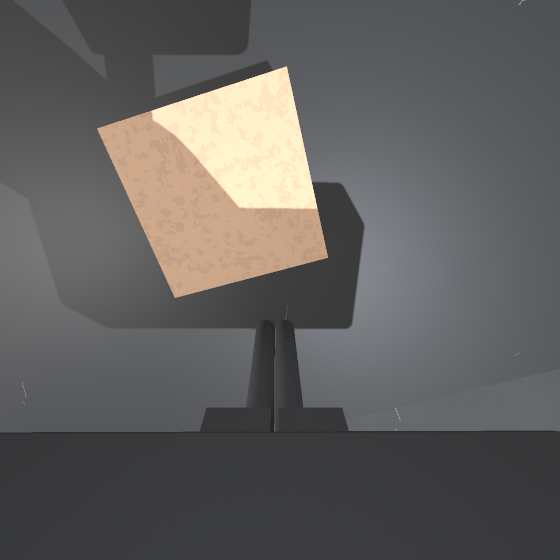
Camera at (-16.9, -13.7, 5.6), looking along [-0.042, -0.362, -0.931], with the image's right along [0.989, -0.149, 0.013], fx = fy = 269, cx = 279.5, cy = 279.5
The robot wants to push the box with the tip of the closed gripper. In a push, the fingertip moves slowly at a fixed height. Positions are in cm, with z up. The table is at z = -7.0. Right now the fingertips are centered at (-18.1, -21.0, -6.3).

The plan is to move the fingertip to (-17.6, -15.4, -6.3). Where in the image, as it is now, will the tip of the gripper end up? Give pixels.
(265, 218)

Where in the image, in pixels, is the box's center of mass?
(228, 196)

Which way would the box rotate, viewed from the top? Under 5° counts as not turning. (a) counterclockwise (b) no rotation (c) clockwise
a
